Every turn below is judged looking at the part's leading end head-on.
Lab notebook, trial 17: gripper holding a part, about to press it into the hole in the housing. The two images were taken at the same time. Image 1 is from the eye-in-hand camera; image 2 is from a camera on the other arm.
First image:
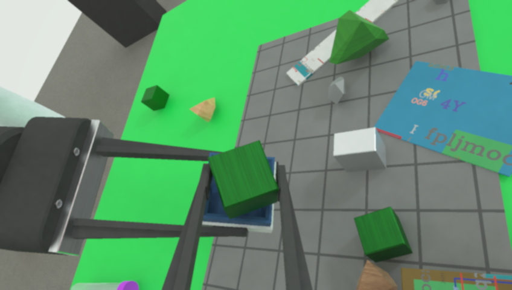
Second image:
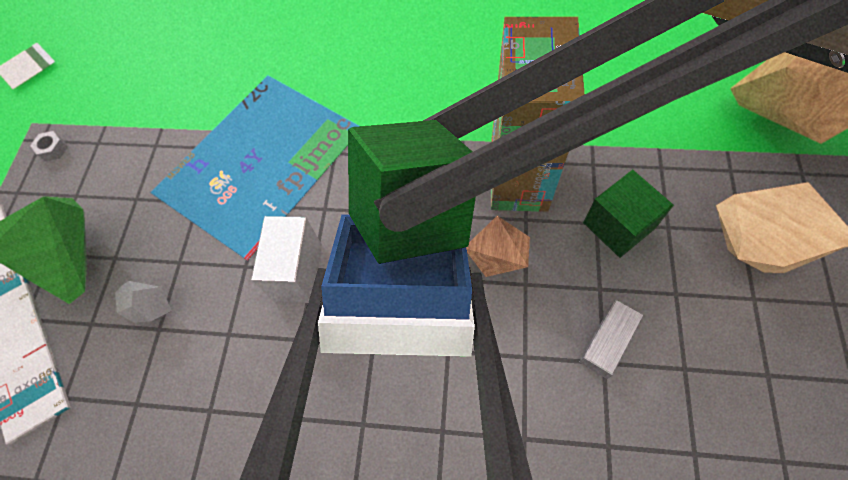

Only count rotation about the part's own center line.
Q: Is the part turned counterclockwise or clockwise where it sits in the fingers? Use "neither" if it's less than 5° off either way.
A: clockwise
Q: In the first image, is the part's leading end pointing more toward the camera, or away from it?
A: away
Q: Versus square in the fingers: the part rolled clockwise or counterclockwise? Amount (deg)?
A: clockwise, 20°
